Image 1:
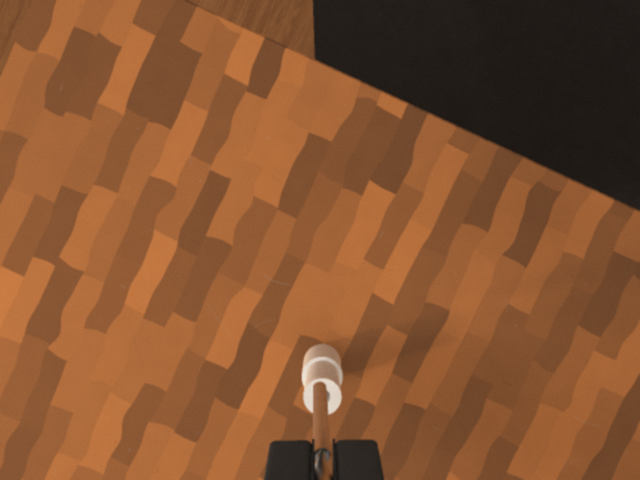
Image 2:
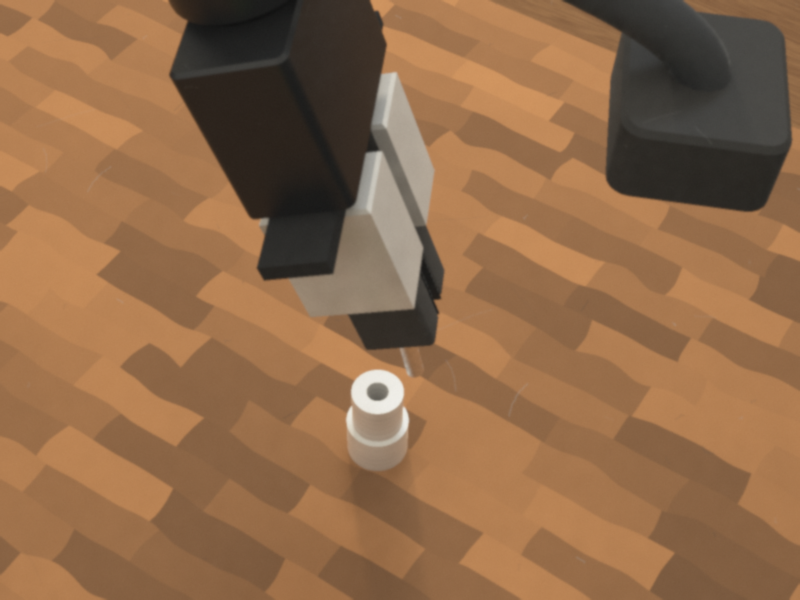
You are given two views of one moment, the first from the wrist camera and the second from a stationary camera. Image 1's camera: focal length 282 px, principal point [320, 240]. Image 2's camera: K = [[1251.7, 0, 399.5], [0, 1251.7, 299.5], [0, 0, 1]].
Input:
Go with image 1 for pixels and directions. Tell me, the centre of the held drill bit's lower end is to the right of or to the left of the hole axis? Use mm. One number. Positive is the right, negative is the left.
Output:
-1.2

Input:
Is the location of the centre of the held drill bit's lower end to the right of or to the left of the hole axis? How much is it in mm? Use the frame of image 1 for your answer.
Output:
1.2 mm left

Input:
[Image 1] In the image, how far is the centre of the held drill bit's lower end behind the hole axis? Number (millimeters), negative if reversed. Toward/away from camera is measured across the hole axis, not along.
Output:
-12.7

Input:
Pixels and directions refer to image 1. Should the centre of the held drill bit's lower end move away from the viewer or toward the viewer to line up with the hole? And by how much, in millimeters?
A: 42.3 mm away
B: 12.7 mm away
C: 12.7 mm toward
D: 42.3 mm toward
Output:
B

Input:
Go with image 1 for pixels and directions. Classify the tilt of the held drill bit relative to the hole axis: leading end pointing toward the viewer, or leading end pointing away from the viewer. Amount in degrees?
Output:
10° toward

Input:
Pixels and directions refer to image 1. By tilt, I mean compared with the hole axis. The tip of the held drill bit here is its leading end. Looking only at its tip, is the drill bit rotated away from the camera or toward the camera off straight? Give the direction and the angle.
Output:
Toward the camera, 10°
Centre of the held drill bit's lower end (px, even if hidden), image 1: [319, 386]
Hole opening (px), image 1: [322, 397]
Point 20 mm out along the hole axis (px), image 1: [322, 426]
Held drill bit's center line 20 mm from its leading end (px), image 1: [321, 426]
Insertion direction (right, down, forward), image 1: [0.00, -0.03, 1.00]
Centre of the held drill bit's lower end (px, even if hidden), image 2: [415, 371]
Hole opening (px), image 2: [377, 391]
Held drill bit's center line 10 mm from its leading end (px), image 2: [410, 354]
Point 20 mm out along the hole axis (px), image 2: [377, 358]
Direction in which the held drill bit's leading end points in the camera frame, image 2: [0.16, 0.59, 0.79]
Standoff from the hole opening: 13.5 mm
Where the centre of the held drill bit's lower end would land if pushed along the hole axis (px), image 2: [414, 393]
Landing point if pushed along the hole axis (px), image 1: [319, 370]
